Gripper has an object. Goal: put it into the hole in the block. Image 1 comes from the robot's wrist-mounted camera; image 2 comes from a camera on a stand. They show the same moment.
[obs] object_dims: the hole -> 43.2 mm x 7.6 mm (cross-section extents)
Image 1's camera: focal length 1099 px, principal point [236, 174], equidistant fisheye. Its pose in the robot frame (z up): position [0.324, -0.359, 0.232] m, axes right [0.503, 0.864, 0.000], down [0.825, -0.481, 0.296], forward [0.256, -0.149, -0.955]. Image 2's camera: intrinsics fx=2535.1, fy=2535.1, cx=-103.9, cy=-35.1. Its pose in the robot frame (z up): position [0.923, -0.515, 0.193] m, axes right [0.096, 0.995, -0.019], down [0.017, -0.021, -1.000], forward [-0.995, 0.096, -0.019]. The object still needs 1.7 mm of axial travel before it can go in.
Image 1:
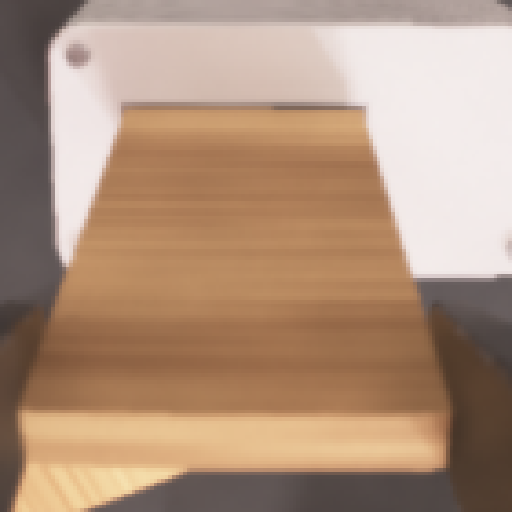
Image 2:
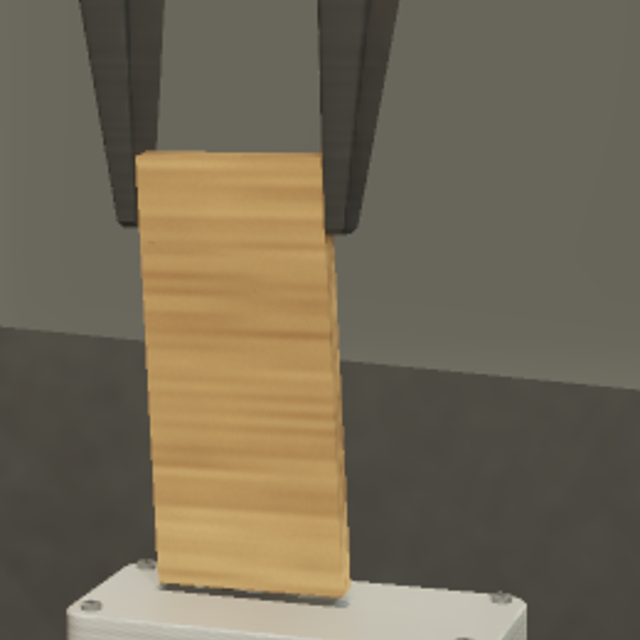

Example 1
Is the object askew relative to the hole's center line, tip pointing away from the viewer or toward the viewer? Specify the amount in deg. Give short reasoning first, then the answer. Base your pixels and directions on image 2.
If it were straight, the object would be seen about 75° from end-on
It's seen about 72° from end-on
Its tail end leans 75 - 72 = 3° toward the viewer, so its tip points away from the viewer
=> Away, 3 deg

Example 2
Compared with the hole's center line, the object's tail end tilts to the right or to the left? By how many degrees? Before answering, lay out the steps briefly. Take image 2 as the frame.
Tip at [253, 585]
50 mm back along its center line: [242, 366]
If it were straight, that would be at [249, 363]
The difference has a component of 7.6 px to the left
At about 4.52 px/mm, that's 7.6 / 4.52 = 1.7 mm
Its tail end leans asin(1.7 / 50) = 2° that way, so its tip points to the right
=> Left, 2 deg
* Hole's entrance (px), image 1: [244, 125]
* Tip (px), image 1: [243, 126]
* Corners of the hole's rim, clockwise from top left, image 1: [124, 105], [363, 105], [362, 146], [125, 146]
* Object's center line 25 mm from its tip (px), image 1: [242, 176]
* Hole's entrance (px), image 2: [253, 593]
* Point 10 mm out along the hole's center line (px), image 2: [253, 549]
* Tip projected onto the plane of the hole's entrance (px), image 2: [253, 593]
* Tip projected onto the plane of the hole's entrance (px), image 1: [243, 124]
